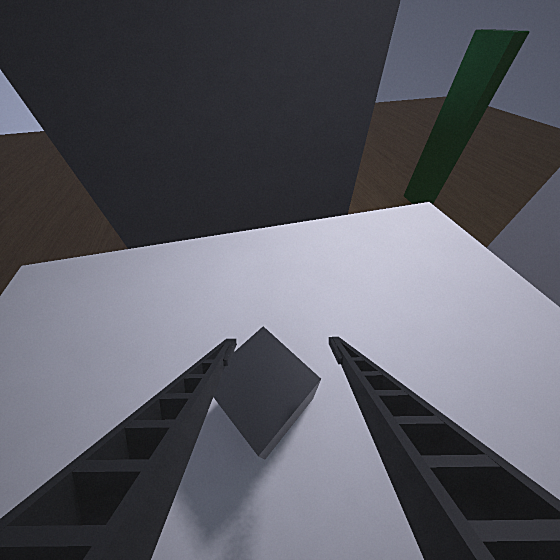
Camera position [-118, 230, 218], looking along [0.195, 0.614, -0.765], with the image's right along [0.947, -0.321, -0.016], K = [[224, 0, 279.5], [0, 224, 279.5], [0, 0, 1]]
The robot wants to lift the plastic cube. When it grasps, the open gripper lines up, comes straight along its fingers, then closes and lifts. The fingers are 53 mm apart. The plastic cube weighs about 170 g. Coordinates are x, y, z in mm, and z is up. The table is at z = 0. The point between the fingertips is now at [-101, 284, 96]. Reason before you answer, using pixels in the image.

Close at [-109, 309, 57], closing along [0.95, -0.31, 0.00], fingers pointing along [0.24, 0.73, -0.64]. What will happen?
Open fingertips: [227, 337] and [295, 336]
Their height above the table: 57 mm
Way in: clear.
The fingers overlap it by 4 mm from their tips.
They meet a corner or a slope.
That's too steep for friction to hold.
Answer: It slips out as the fingers close.
